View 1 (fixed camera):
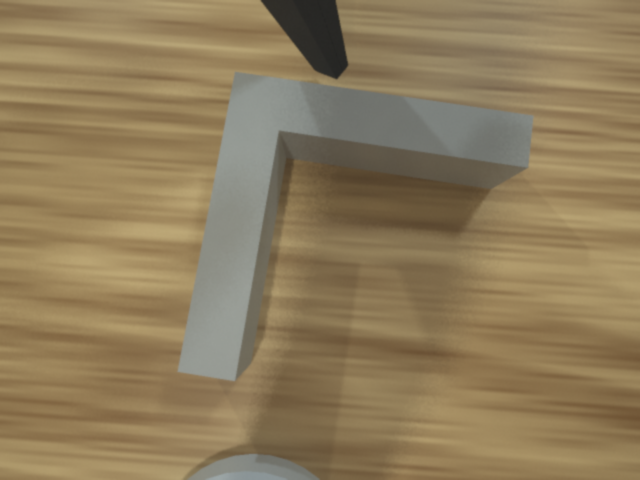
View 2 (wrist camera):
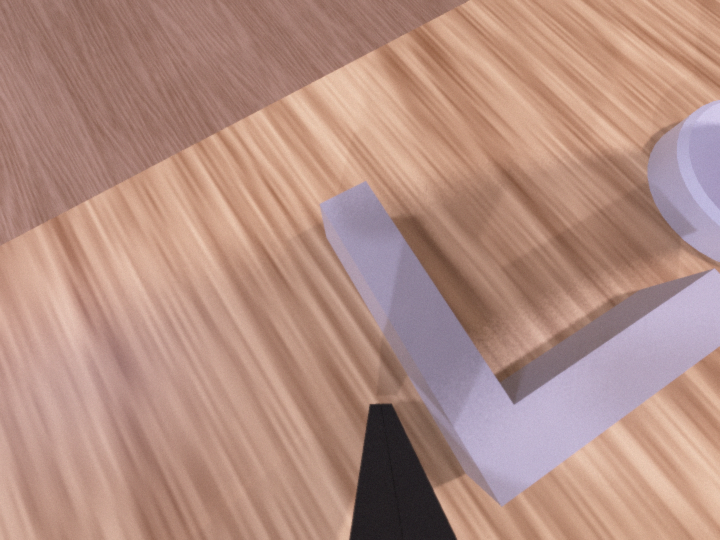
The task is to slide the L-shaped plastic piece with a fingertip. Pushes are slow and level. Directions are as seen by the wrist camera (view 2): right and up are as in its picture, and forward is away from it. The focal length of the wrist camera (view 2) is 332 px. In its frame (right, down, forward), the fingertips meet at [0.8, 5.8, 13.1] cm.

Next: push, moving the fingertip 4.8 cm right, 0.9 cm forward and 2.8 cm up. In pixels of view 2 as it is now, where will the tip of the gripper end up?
[492, 342]

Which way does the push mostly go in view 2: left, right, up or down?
right

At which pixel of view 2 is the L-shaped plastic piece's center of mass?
[500, 342]

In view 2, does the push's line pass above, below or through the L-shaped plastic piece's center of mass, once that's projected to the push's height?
Through it

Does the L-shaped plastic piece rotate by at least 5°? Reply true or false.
false
